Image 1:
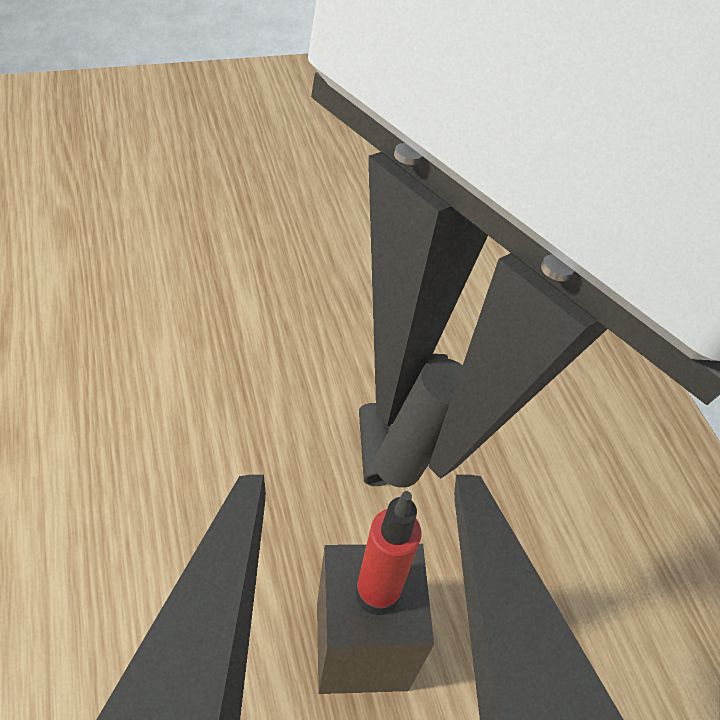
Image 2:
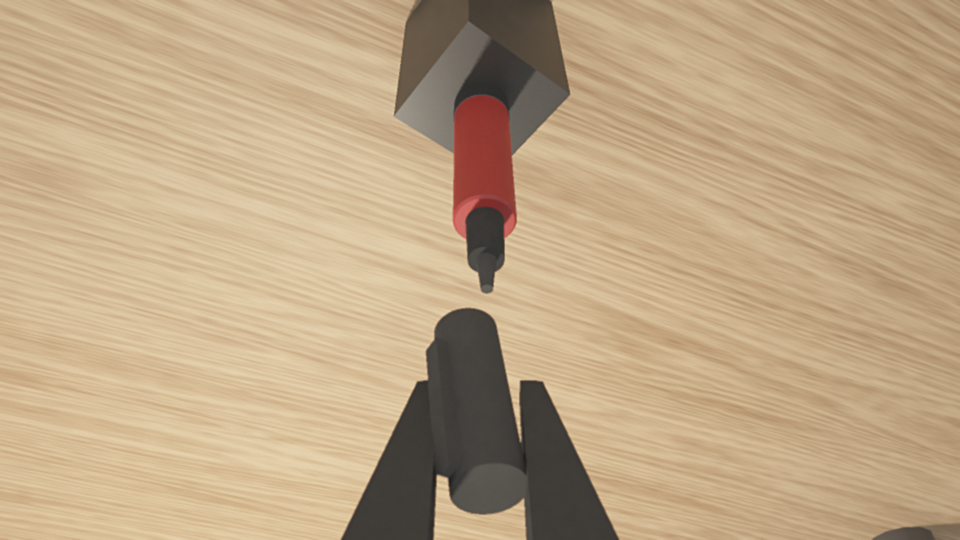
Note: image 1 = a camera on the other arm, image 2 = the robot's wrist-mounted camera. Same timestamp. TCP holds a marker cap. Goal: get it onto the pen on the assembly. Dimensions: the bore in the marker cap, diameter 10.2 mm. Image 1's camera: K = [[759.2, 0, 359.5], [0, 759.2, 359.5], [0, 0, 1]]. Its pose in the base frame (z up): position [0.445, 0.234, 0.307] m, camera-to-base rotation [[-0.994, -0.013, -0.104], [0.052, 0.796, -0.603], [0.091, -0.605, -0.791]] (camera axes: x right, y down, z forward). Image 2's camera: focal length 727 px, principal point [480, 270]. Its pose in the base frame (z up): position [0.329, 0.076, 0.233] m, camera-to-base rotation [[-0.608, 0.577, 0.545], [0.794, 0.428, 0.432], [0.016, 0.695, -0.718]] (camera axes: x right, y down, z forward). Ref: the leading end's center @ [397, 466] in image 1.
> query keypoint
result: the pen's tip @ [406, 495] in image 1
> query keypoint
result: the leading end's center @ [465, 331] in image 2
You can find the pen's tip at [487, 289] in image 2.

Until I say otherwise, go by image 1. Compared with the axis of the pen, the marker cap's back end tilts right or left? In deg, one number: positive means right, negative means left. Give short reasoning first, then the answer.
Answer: Leading end at [397, 466]
30 mm back along its center line: [437, 400]
If it were straight, that would be at [415, 399]
The difference has a component of 21.4 px right
At about 4.52 px/mm, that's 21.4 / 4.52 = 4.7 mm
Its back end leans asin(4.7 / 30) = 9° that way, so its leading end points left
Answer: 9
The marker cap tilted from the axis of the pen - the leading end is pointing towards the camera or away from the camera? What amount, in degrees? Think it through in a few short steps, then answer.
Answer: Leading end at [397, 466]
30 mm back along its center line: [437, 400]
If it were straight, that would be at [415, 399]
The difference has a component of 6.4 px away from the camera
At about 3.65 px/mm, that's 6.4 / 3.65 = 1.8 mm
Its back end leans asin(1.8 / 30) = 3° that way, so its leading end points towards the camera
Answer: 3 degrees towards
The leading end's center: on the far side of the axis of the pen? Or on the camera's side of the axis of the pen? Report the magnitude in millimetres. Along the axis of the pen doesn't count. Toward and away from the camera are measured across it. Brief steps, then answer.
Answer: Image 1: leading end at [397, 466], pen at [406, 495]
Image 2: leading end at [465, 331], pen at [487, 289]
Let g be the gap along the axis, d the offset away from image 1's camera, and s the offset to the right in image 1
s ≈ -4.2 mm
In image 1 it looks 6.4 mm out along the axis: 0.48 g + 0.88 d + 0.02 s = 6.4
In image 2 it looks 8.1 mm out along the axis: 0.71 g - 0.59 d - 0.37 s = 8.1
Solving: g = 10.6 mm, d = 1.6 mm
Answer: 1.6 mm to the far side
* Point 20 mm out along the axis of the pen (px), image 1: [418, 457]
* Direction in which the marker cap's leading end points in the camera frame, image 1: [-0.26, 0.60, 0.76]
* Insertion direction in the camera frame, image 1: [-0.09, 0.60, 0.79]
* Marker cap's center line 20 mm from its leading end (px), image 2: [476, 406]
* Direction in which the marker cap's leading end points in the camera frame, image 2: [-0.11, -0.59, 0.80]
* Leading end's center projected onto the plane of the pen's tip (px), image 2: [465, 292]
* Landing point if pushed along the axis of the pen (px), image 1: [392, 485]
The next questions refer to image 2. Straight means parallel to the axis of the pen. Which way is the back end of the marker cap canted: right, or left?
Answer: It's canted right.
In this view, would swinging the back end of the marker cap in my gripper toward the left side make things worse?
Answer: No
